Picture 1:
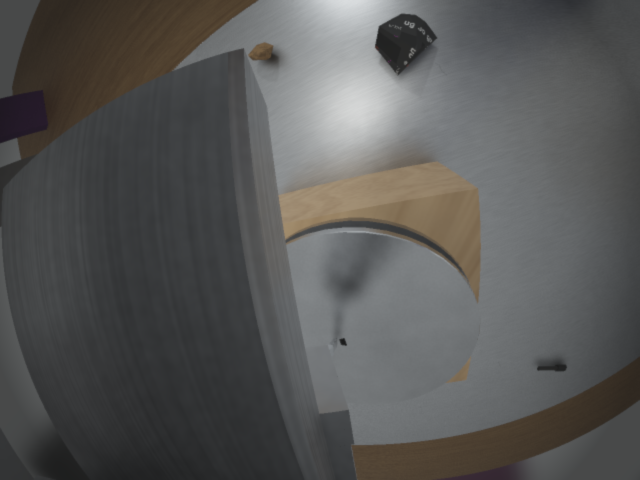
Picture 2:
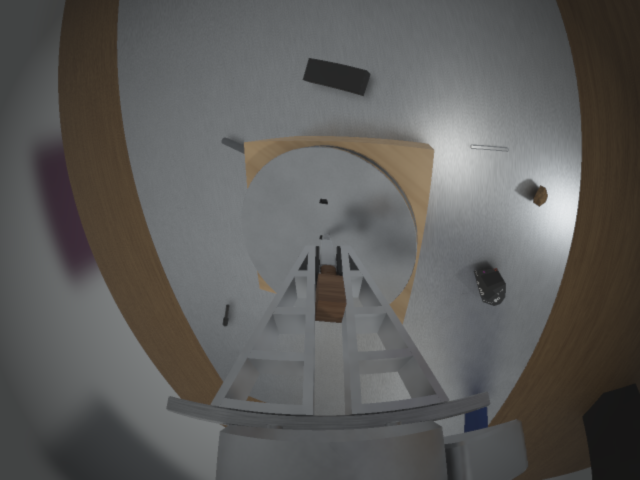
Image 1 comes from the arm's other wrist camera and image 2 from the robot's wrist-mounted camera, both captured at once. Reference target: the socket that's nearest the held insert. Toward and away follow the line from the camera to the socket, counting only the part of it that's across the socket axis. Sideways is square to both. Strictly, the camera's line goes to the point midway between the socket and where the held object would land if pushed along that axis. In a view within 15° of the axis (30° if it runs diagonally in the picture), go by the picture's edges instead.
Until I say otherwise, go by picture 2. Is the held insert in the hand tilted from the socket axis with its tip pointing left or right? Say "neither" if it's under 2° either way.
left
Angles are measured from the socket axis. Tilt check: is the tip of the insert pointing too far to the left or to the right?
left
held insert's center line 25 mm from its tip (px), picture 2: (327, 253)
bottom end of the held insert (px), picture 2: (326, 234)
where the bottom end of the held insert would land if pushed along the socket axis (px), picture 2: (326, 234)
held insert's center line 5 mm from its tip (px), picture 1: (333, 344)
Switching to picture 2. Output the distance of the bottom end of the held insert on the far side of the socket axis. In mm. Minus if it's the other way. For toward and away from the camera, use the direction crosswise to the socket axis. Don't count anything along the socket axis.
-4
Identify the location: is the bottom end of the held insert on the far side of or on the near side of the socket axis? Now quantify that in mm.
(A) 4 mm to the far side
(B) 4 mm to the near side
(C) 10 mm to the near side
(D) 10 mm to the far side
B
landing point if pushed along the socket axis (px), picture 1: (336, 339)
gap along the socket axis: 1 mm
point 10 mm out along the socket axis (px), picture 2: (317, 244)
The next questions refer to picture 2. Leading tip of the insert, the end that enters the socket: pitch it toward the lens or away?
Toward the lens
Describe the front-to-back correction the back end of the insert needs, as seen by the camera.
Leaning away from the camera
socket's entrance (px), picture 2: (323, 237)
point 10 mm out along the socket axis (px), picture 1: (339, 356)
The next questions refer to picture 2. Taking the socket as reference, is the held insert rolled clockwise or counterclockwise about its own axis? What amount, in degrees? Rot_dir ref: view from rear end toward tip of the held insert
Can't tell exactly from this view: somewhere between 22° clockwise and 8° counterclockwise. A closer look or another angle would help.
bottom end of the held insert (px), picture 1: (336, 340)
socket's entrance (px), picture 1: (343, 342)
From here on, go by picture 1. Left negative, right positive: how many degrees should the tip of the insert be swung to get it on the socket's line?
-8°
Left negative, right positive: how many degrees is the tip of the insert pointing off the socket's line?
8°
